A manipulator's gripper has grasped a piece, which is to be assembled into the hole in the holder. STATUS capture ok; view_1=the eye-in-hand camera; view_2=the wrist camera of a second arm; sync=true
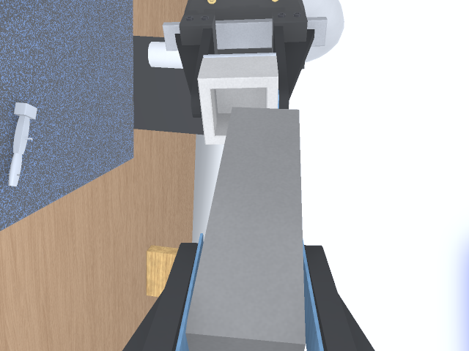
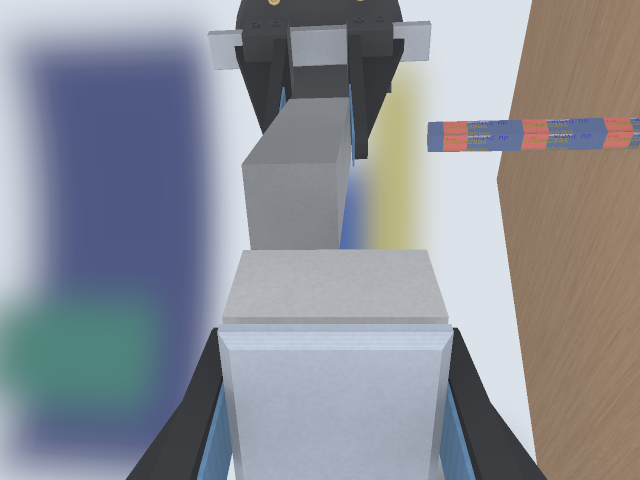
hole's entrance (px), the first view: (239, 113)
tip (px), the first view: (264, 135)
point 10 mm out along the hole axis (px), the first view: (238, 127)
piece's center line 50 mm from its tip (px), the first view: (253, 266)
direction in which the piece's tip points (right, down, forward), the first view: [0.11, -0.66, 0.75]
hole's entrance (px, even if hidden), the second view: (334, 323)
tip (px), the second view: (291, 208)
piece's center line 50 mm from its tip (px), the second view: (314, 145)
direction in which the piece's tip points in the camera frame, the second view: [-0.09, 0.43, -0.90]
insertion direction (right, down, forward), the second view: [-0.02, 0.45, -0.89]
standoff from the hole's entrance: 29 mm
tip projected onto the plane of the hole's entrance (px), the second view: (279, 278)
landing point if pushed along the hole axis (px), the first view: (263, 91)
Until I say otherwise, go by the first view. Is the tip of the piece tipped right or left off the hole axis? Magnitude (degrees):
right, 3.8 degrees
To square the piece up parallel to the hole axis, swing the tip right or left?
left
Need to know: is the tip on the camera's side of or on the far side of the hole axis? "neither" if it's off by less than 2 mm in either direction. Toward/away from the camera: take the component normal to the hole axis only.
camera's side
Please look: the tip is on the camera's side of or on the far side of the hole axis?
camera's side
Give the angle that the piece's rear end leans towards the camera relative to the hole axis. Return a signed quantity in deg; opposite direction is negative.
-1.8
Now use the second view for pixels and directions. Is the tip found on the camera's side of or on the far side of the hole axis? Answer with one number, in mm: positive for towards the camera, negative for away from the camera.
8
